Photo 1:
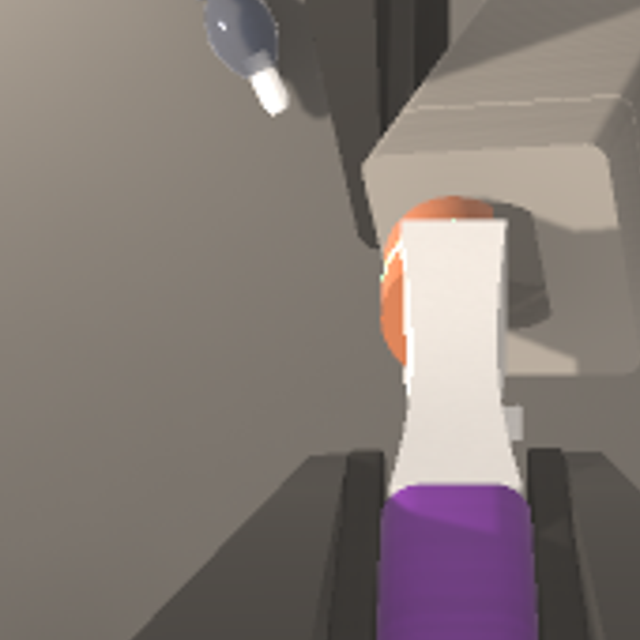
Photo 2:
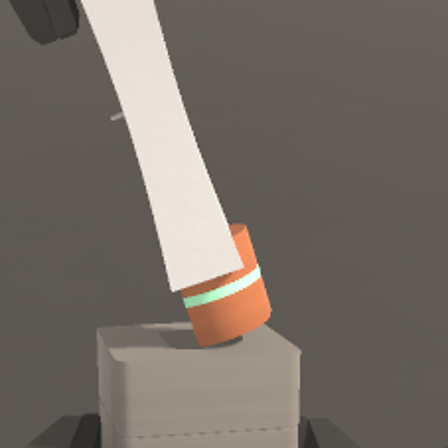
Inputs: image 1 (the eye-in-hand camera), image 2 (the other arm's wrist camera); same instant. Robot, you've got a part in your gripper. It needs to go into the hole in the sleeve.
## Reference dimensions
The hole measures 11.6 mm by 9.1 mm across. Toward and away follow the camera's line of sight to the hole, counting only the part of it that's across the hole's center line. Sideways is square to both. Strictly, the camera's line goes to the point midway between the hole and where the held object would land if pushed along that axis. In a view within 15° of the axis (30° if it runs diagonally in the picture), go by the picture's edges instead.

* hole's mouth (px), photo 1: (502, 266)
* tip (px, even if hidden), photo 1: (453, 257)
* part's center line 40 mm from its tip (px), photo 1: (456, 537)
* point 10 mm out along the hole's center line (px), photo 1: (465, 329)
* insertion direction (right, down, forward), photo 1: [0.31, -0.60, 0.73]
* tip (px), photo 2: (225, 328)
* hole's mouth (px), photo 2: (192, 338)
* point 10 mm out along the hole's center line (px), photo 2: (192, 250)
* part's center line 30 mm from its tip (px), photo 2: (139, 60)
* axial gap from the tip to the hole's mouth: 1.3 mm
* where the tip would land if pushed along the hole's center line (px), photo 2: (225, 339)
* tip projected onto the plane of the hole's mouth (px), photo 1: (458, 249)
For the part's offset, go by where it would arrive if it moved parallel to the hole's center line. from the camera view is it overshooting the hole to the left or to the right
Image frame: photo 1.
to the left
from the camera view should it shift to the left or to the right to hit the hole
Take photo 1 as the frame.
to the right
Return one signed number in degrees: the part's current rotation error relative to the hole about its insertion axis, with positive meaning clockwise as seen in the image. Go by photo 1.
11
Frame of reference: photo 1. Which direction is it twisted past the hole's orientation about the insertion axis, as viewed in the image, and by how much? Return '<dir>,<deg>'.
clockwise,11
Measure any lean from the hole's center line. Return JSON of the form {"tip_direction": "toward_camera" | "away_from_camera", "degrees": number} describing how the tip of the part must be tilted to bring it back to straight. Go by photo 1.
{"tip_direction": "toward_camera", "degrees": 11}
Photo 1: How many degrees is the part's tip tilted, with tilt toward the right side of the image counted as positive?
-14°
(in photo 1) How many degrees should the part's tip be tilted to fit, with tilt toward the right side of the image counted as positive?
14°
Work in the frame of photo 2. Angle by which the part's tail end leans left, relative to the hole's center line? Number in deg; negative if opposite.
18
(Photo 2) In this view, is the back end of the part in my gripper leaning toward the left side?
Yes
